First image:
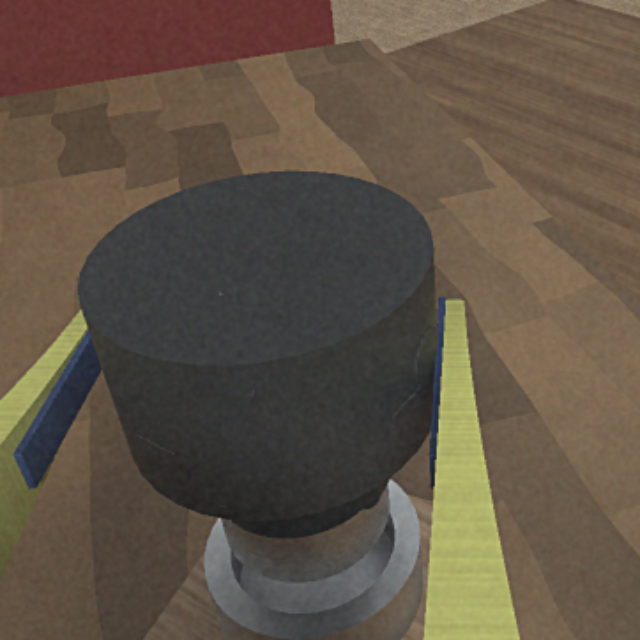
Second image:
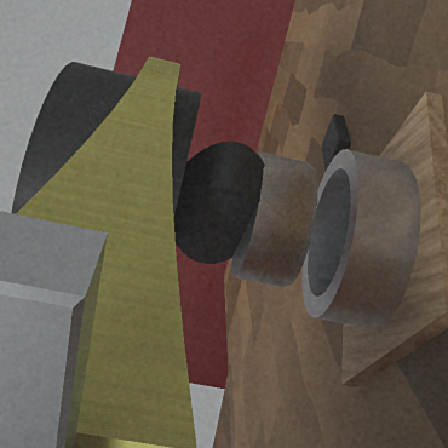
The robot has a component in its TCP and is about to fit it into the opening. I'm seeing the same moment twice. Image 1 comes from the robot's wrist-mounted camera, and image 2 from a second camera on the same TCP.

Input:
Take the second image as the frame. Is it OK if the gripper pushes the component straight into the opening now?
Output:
Yes. It's lined up and straight, so slide it straight in.
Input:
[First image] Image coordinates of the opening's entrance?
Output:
(313, 540)
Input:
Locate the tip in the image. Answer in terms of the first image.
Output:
(309, 515)
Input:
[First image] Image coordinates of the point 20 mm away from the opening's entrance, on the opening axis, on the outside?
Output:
(300, 469)
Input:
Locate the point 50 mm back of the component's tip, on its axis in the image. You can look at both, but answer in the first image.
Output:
(270, 302)
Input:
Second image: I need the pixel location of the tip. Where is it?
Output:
(299, 225)
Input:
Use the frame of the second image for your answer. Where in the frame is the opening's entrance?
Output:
(327, 231)
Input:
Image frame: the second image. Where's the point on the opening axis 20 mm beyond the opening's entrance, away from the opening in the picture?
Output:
(248, 213)
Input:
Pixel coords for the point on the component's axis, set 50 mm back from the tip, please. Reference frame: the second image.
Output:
(92, 180)
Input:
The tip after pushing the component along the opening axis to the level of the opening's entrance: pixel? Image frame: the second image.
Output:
(327, 231)
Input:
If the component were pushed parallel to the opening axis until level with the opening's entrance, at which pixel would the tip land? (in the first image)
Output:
(313, 540)
